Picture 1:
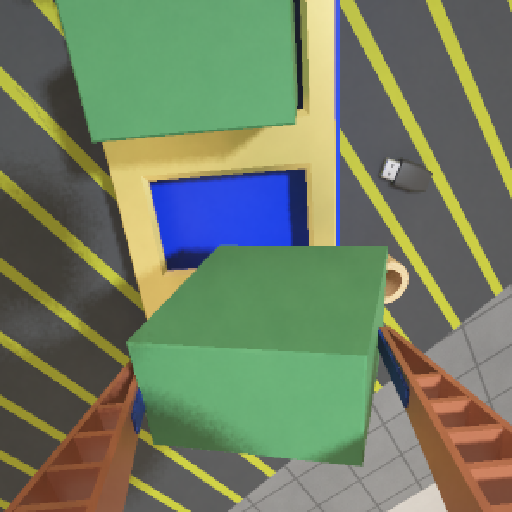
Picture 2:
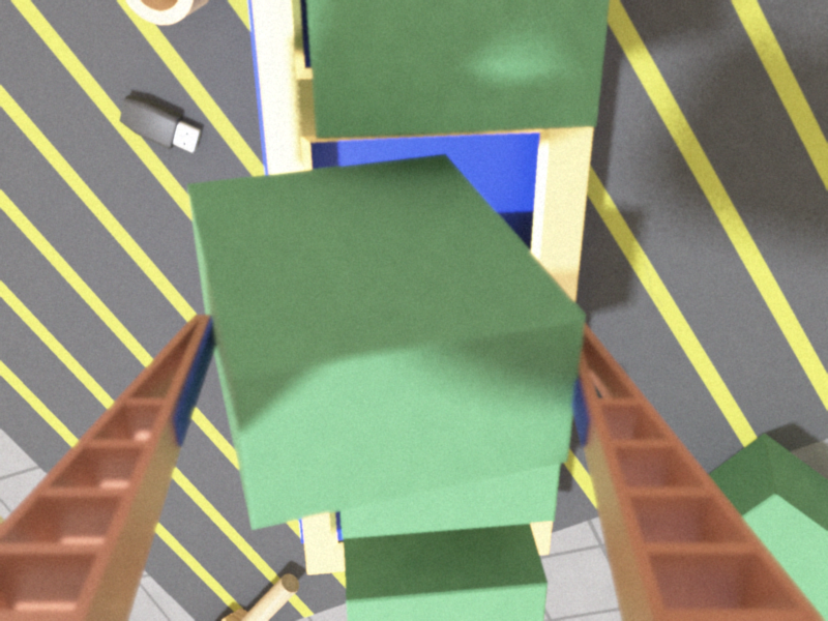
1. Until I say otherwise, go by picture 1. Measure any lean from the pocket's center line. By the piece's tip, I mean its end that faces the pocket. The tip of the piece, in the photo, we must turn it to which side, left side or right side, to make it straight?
left

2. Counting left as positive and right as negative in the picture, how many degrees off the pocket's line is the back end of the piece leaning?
11°

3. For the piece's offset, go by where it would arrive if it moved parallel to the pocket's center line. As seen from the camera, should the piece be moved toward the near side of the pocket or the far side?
near

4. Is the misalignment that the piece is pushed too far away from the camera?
Yes

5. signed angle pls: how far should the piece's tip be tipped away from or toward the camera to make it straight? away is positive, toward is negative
+2°

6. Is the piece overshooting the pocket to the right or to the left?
right
